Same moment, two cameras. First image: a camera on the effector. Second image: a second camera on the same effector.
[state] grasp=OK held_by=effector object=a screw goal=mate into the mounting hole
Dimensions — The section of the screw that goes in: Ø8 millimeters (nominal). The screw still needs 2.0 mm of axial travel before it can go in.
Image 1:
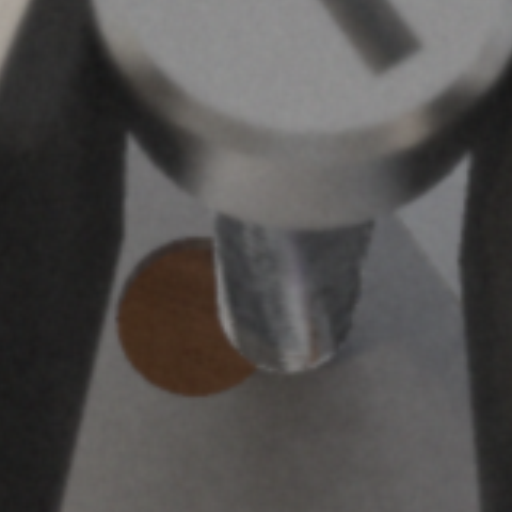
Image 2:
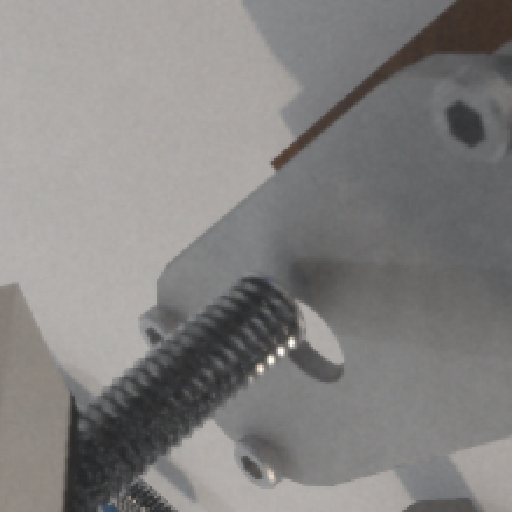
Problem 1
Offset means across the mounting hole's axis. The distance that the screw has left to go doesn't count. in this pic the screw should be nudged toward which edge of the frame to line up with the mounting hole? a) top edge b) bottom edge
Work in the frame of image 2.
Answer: b
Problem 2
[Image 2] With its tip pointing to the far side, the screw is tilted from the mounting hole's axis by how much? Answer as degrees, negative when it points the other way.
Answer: -1
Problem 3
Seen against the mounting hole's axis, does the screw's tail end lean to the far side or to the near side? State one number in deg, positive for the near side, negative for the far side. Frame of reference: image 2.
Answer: -1
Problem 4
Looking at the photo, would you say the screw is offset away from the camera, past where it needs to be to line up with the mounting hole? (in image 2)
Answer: No
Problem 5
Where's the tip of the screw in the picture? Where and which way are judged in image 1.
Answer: (287, 304)
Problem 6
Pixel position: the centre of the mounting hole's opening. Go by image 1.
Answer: (197, 315)
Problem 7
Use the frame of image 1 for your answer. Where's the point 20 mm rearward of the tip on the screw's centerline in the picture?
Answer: (295, 191)
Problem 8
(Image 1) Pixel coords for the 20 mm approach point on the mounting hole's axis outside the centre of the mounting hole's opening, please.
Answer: (201, 206)
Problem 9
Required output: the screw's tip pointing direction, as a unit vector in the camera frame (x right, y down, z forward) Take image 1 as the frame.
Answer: [-0.06, 0.48, 0.87]
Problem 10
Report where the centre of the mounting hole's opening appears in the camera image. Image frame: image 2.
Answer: (305, 340)
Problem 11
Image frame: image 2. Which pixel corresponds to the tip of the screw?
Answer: (275, 306)
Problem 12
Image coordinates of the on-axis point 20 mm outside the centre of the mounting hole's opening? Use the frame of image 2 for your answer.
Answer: (142, 471)
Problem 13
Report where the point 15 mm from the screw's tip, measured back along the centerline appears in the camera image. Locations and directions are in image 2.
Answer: (150, 409)
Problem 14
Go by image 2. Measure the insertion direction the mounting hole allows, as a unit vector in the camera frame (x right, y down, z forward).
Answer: [0.73, -0.60, 0.33]
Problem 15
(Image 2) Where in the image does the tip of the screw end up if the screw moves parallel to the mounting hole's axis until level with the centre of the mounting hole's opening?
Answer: (291, 293)
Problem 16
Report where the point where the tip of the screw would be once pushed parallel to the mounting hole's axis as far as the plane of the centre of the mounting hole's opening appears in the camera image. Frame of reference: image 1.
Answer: (285, 313)
